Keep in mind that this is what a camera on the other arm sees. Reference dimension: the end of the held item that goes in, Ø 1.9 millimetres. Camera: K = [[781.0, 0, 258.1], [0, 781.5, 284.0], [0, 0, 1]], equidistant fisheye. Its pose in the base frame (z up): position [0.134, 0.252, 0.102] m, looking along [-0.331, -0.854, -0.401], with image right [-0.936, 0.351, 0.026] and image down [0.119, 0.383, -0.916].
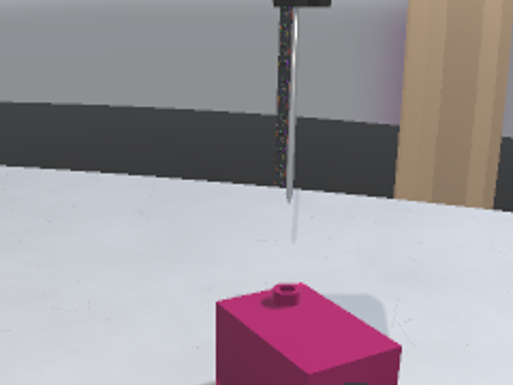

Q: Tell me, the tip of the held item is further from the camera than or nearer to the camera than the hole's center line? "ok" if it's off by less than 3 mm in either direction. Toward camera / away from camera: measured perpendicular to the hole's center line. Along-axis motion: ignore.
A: ok
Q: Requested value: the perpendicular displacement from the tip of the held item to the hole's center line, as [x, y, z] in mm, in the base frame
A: [0.2, 1.6, 0.0]
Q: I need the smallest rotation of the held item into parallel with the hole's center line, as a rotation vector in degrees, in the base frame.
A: [-12, 5, 0]
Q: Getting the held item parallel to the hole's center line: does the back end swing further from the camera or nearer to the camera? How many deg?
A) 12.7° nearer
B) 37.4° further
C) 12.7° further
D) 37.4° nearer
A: A
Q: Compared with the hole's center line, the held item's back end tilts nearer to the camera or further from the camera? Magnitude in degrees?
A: 12.7° further
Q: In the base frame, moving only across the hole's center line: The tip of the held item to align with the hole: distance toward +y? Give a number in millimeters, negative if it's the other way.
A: 2
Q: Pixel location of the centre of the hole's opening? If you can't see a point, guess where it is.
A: [286, 288]
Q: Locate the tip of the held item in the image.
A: [288, 204]
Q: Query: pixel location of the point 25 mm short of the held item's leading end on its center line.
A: [292, 113]
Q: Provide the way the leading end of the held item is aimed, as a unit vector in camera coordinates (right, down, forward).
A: [-0.04, 0.98, 0.19]
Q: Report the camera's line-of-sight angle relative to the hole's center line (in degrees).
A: 66.1
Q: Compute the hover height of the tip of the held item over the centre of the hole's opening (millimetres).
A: 24
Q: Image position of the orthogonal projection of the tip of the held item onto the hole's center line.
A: [290, 206]
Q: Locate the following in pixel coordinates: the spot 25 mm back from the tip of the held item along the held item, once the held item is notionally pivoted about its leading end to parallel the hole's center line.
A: [292, 115]
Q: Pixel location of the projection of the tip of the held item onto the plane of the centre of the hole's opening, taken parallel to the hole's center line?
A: [285, 286]
